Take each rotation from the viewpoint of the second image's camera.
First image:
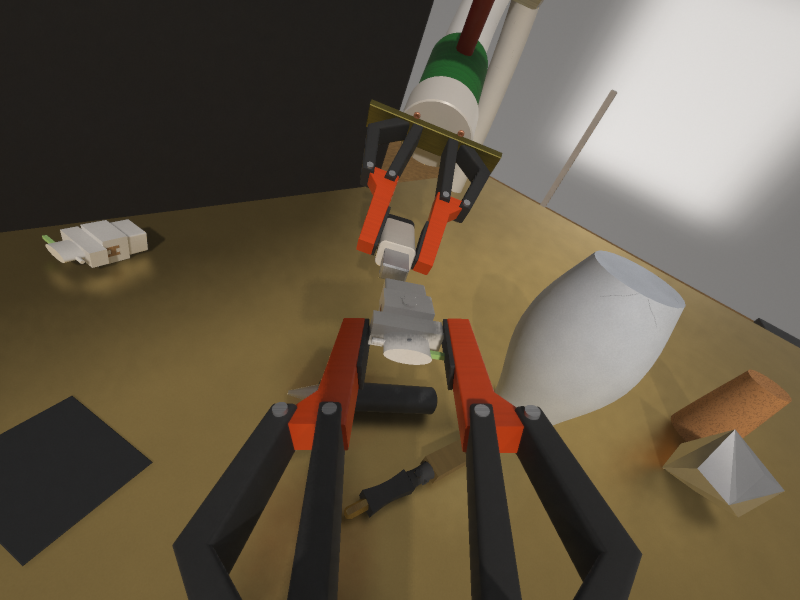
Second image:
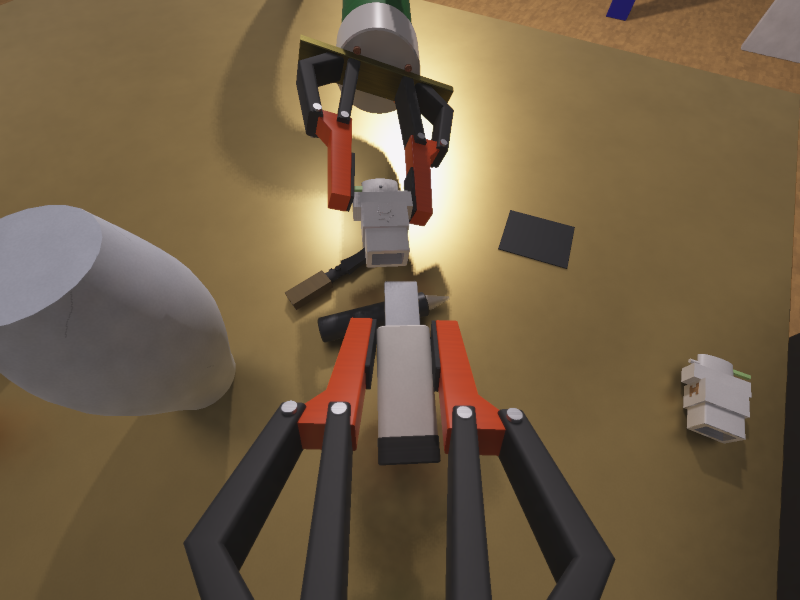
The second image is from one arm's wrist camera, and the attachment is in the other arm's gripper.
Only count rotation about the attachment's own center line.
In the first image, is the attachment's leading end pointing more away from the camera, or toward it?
Away
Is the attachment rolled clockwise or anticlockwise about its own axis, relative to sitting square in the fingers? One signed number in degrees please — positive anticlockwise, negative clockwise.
14
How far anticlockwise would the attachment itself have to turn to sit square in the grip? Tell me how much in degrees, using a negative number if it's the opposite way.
-14
